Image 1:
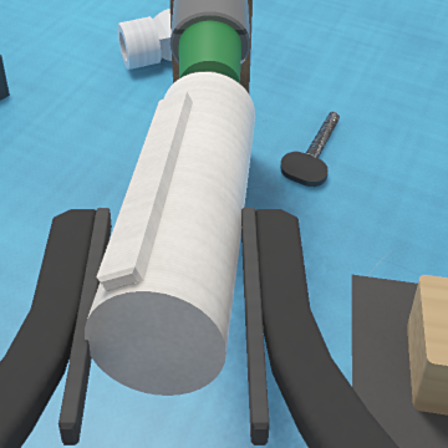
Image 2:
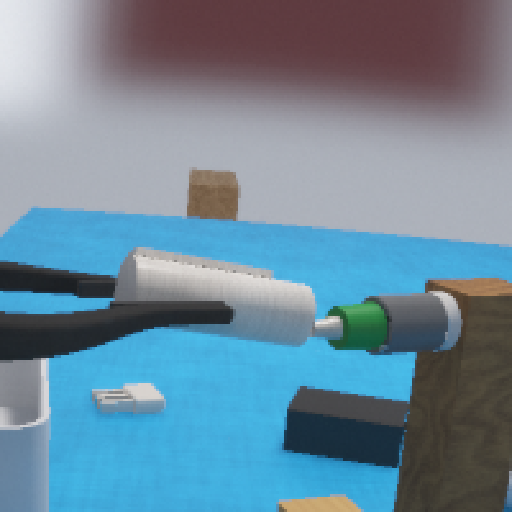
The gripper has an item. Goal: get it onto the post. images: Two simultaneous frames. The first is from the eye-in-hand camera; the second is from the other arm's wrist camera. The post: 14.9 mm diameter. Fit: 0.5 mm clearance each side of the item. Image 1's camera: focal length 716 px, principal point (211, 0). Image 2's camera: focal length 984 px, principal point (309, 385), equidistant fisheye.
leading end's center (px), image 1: (208, 112)
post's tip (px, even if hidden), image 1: (209, 113)
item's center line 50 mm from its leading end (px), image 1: (162, 310)
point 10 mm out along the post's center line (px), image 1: (208, 147)
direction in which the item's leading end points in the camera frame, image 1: [0.12, -0.40, 0.91]
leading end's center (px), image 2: (300, 316)
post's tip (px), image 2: (311, 329)
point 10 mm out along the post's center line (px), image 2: (283, 331)
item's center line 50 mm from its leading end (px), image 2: (144, 291)
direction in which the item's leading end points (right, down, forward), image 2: [0.86, 0.11, 0.50]
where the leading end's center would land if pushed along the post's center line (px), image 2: (313, 315)
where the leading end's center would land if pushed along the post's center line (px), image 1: (209, 97)

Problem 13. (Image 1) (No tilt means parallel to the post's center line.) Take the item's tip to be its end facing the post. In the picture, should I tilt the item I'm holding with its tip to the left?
Yes

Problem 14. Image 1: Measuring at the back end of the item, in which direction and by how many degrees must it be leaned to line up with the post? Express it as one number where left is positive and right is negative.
-6.8°

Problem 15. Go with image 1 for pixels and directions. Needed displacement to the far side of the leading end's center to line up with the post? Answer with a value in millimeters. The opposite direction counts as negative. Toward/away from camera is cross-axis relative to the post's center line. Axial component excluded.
4.4

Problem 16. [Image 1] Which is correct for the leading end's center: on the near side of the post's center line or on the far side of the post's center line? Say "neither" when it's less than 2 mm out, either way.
near side

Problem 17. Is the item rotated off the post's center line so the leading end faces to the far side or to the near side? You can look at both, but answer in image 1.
far side
